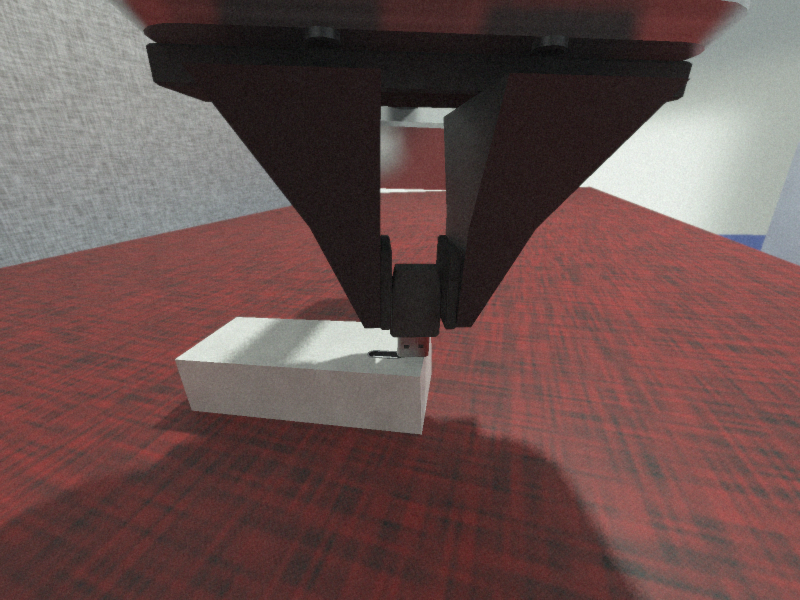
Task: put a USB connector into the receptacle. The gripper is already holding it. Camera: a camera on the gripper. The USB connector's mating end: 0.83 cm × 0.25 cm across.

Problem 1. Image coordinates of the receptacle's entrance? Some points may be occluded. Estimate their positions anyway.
[384, 354]

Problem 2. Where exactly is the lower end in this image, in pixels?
[412, 355]

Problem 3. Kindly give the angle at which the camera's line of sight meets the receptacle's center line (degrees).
59°

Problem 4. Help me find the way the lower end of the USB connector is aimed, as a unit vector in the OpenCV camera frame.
[-0.02, 0.93, 0.37]

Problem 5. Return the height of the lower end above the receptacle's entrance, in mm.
0.4 mm

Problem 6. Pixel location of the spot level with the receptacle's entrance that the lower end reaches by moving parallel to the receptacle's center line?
[412, 356]

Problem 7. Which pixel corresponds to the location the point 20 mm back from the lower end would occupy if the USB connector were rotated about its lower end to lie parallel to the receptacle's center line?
[410, 283]

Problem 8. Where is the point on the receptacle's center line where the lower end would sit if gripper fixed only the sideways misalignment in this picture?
[384, 353]

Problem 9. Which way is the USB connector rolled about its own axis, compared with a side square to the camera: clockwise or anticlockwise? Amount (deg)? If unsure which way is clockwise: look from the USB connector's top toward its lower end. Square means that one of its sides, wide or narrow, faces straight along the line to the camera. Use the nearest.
Anticlockwise, 7°

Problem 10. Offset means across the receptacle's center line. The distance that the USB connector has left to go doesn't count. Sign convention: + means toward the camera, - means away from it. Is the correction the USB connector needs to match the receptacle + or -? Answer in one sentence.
The correction is -.

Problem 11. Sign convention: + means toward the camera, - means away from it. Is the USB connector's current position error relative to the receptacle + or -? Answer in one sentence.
The error is +.

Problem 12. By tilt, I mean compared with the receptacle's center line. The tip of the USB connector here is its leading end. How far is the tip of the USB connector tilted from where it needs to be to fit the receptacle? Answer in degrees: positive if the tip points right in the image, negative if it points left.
-4°

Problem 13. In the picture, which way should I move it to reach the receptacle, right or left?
left

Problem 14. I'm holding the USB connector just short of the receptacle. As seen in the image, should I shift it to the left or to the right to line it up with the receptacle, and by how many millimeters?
To the left, 7.4 mm

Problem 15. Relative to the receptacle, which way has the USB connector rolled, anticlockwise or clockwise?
Anticlockwise
